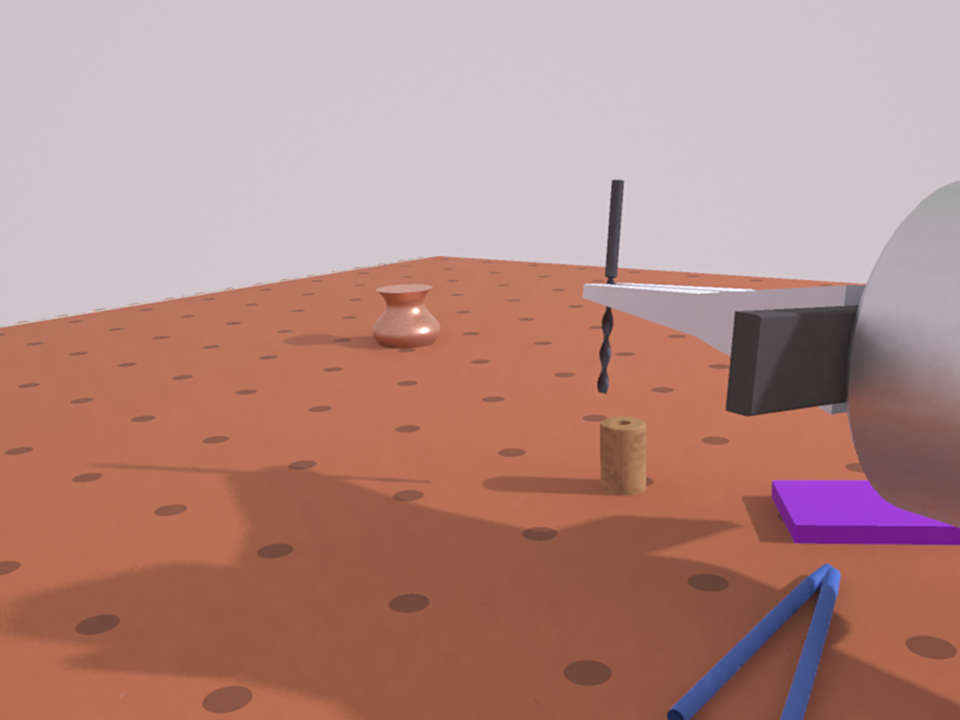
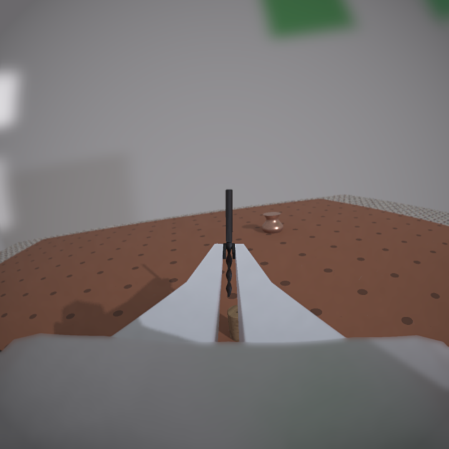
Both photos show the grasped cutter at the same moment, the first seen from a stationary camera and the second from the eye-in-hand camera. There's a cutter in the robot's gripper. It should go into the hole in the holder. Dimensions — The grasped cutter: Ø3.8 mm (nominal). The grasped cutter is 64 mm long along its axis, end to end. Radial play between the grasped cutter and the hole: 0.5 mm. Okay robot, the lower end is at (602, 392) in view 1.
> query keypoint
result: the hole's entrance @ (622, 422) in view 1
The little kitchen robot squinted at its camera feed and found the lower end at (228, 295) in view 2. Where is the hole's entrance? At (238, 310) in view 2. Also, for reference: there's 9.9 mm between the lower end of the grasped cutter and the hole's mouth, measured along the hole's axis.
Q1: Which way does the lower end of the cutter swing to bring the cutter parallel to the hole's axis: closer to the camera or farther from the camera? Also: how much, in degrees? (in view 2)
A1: 1° closer

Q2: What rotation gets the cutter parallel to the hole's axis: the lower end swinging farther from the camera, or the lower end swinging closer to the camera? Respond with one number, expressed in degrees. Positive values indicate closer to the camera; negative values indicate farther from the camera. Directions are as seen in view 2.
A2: +1

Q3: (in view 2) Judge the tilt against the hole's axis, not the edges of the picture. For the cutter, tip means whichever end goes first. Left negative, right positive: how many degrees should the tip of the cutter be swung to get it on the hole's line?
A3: 6°

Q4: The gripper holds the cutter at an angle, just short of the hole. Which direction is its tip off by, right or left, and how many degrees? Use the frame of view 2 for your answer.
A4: Left, 6 degrees

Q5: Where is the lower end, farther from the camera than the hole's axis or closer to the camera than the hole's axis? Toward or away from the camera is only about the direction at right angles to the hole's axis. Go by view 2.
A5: Farther

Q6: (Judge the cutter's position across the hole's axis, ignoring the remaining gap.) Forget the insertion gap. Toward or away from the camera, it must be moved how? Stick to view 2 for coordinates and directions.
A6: Toward the camera
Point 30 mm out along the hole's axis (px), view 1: (622, 327)
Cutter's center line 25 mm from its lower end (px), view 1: (608, 311)
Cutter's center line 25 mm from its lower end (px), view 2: (228, 258)
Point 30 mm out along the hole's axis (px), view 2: (234, 268)
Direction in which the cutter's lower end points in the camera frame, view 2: [0.00, 0.97, 0.24]
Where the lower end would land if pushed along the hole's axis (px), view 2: (230, 308)
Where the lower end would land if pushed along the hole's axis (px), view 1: (602, 423)

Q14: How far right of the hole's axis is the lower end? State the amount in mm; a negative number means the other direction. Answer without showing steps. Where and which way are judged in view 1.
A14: -6

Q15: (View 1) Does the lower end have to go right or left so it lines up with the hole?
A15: Right
